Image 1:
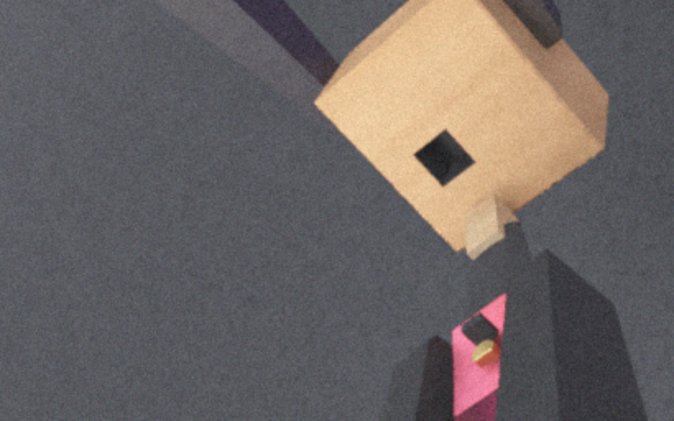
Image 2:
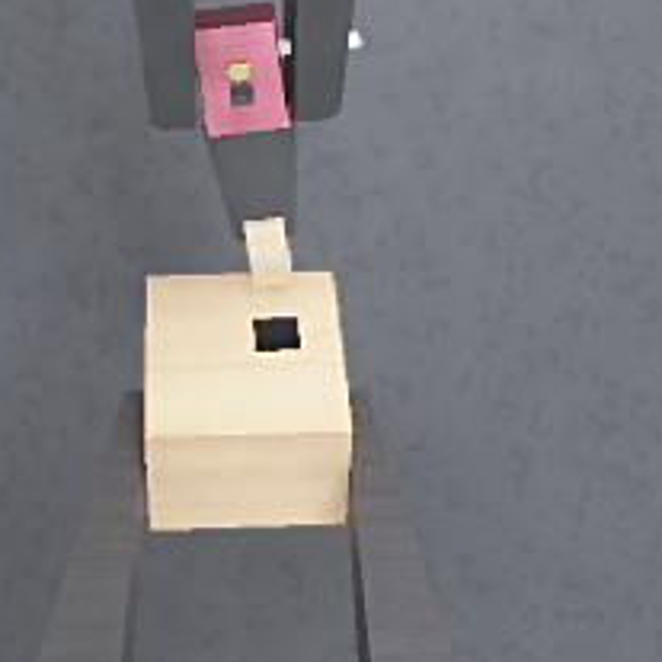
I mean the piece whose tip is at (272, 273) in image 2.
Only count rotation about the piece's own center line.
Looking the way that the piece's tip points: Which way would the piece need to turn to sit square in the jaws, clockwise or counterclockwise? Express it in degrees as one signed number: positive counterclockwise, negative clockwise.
6
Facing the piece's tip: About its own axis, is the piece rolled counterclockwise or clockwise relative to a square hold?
Counterclockwise
